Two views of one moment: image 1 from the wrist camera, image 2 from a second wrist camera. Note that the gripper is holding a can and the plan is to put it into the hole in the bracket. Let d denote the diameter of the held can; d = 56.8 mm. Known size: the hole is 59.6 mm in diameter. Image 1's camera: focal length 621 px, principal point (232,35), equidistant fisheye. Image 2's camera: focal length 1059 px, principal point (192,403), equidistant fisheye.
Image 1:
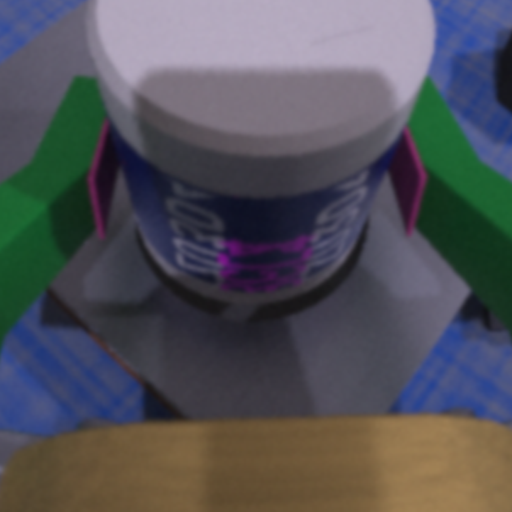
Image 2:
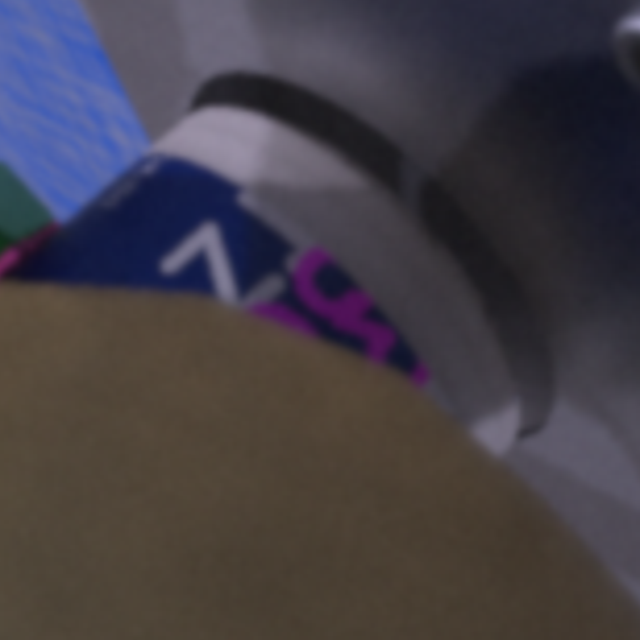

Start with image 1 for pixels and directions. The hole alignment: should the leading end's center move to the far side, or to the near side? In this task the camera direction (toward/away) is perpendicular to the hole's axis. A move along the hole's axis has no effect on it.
Near side
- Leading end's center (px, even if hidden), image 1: (249,198)
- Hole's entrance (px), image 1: (252,207)
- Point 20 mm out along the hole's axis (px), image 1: (254,169)
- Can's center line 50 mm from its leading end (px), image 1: (257,75)
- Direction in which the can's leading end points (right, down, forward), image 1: [-0.01, 0.66, 0.75]
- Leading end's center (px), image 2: (349,281)
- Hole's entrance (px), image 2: (360,267)
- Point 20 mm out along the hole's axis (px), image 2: (248,377)
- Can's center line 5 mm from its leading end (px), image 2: (322,307)
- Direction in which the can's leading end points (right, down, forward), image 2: [0.71, -0.68, 0.18]
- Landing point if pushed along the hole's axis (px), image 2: (357,273)
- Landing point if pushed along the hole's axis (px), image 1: (249,200)
